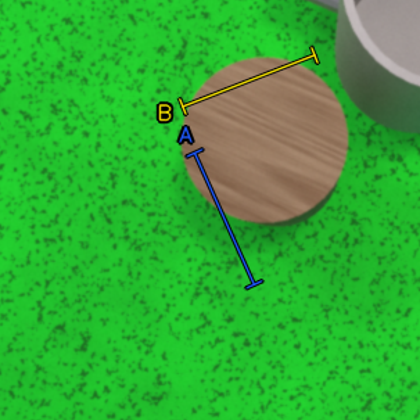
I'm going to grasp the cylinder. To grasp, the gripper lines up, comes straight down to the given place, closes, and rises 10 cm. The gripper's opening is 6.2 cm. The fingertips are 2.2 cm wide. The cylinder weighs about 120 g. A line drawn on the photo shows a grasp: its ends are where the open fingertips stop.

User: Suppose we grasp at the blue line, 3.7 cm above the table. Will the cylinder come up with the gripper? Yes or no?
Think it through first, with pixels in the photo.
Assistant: Open fingertips: (194, 153) and (254, 284)
Way in: a finger hits the cylinder at (181, 135).
Answer: No
